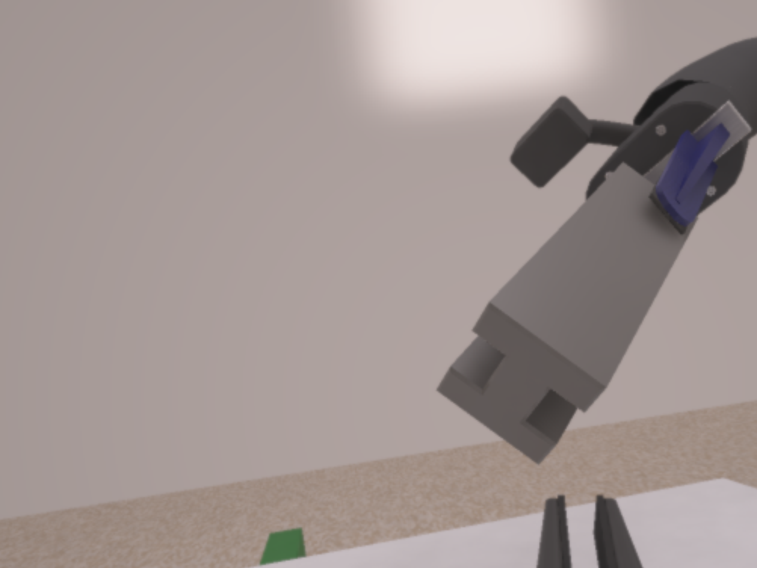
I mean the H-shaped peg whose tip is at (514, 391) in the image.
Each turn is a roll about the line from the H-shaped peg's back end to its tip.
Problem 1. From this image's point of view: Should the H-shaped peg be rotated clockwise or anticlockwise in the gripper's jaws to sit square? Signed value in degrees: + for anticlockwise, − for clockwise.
-14
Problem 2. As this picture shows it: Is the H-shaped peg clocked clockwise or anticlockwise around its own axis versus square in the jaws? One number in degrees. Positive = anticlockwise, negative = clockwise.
14
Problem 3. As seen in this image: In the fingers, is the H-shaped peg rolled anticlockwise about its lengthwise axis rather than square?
Yes
